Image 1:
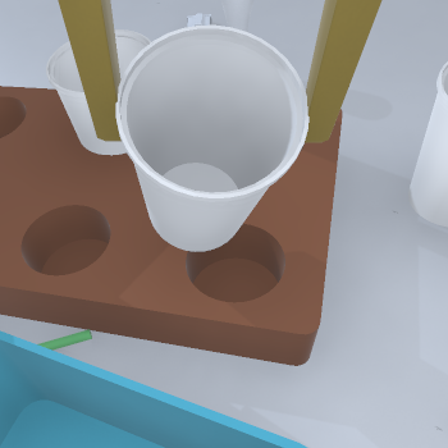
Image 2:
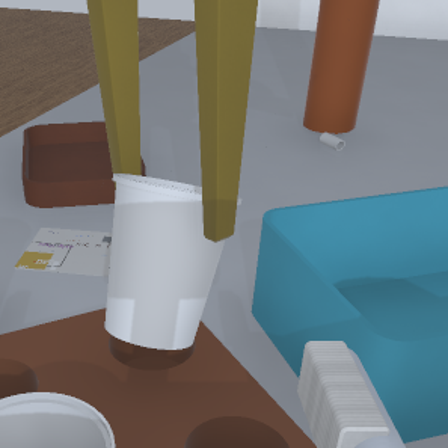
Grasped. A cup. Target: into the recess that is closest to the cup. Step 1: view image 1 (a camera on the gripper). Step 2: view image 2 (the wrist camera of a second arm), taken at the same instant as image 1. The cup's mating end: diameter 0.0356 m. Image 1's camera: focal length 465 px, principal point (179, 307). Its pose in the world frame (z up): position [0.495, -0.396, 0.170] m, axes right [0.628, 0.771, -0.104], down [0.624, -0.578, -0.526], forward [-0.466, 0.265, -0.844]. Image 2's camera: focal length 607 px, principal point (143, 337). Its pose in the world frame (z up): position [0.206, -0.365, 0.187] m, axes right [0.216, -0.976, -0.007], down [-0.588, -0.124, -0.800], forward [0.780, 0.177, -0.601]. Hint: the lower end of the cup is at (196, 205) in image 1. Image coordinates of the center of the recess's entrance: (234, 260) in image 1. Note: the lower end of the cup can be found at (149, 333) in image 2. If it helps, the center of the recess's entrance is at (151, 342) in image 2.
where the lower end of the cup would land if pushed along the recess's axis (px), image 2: (149, 369)
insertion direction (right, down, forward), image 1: [0.10, 0.53, 0.84]
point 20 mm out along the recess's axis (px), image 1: (234, 225)
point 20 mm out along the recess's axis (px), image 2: (152, 304)
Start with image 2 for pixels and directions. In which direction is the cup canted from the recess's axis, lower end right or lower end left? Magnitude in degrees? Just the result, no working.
11° left
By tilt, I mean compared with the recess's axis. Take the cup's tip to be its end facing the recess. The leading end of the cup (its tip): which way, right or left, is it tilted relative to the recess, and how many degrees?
Left, 11°
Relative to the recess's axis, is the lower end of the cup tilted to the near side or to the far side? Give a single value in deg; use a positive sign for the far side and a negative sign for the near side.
-19
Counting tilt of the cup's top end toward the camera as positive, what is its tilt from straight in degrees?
-19°
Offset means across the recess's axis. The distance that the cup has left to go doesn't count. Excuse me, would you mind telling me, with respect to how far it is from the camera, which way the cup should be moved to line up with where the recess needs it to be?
Farther from the camera
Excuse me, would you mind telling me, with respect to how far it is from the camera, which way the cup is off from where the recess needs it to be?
Too near the camera
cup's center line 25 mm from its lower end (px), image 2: (160, 272)
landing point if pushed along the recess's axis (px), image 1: (199, 238)
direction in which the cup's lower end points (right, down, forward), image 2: [-0.18, 0.94, 0.31]
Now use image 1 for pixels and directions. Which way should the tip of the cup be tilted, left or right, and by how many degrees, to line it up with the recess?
Right, 8 degrees
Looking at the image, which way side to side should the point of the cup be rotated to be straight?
Right
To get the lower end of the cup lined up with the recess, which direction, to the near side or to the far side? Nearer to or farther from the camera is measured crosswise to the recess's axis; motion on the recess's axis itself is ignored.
near side
